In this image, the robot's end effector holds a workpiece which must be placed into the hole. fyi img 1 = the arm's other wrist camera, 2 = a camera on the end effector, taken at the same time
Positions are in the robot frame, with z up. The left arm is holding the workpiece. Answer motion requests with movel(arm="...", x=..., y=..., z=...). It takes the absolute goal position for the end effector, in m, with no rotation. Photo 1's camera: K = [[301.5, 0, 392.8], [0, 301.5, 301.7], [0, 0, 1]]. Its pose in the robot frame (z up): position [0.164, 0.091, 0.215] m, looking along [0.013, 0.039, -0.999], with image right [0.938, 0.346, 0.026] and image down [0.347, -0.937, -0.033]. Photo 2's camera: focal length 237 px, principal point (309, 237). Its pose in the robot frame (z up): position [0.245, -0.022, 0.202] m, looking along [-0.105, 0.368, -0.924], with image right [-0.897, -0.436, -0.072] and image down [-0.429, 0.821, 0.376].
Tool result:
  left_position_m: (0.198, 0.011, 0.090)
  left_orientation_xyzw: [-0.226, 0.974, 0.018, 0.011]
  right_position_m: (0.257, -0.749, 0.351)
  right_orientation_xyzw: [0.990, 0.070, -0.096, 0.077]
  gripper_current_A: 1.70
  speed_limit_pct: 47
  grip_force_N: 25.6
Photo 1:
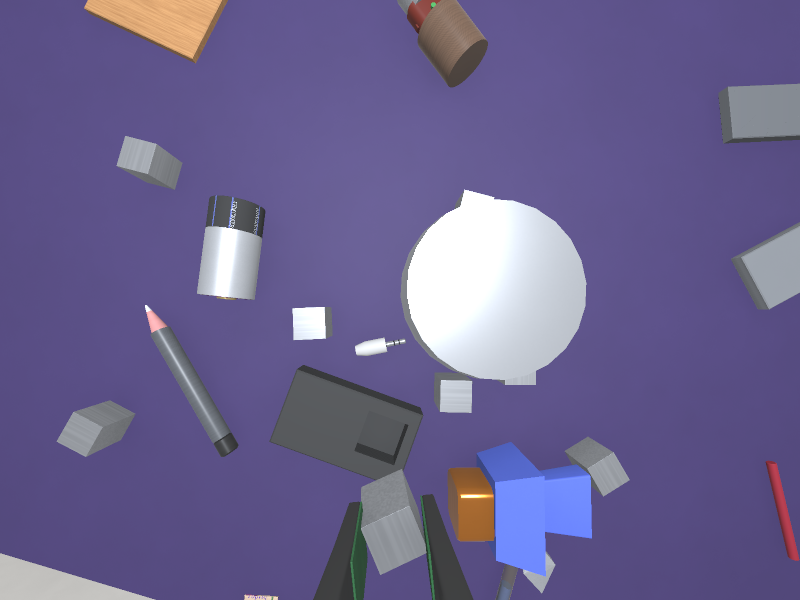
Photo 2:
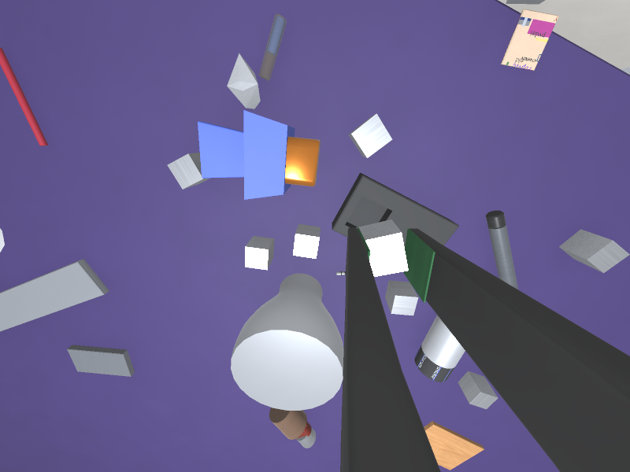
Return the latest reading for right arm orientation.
[0.990, 0.070, -0.096, 0.077]

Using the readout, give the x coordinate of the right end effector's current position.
0.257

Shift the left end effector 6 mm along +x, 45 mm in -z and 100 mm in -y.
movel(arm="left", x=0.204, y=-0.089, z=0.045)

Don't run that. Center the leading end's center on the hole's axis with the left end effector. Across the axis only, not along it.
movel(arm="left", x=0.192, y=0.013, z=0.090)
